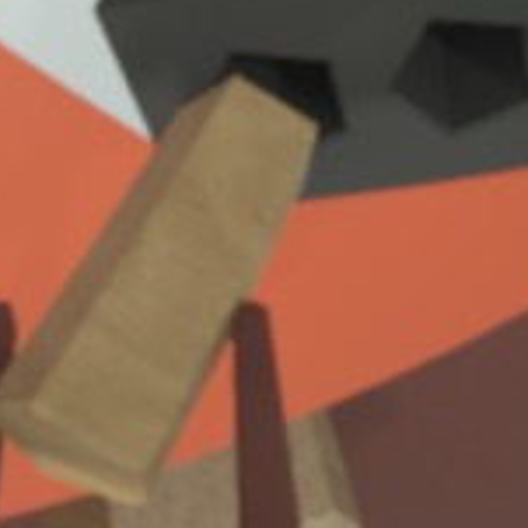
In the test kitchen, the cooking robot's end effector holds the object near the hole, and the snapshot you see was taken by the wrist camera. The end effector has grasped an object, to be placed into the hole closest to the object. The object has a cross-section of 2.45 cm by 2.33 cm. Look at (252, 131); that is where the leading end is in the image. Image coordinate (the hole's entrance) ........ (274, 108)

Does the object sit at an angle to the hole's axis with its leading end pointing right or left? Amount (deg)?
right, 15°

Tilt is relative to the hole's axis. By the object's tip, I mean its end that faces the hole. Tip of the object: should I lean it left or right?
Left.

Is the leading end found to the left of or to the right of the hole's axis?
left

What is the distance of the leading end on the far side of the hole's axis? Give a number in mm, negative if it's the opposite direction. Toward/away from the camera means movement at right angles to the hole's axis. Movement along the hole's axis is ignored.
2.9

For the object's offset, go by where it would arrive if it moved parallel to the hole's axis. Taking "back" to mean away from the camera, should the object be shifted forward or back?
forward

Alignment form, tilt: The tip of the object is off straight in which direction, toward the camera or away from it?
The tip is off straight by 2° toward the camera.

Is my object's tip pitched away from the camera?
No.

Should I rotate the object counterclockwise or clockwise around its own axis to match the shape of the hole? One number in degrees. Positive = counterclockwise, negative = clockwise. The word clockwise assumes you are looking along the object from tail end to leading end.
22
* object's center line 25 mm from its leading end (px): (192, 241)
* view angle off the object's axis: 49°
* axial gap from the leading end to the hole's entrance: 3.1 mm
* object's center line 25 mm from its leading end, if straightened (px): (236, 248)
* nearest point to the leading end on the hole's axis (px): (273, 121)
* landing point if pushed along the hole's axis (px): (254, 118)
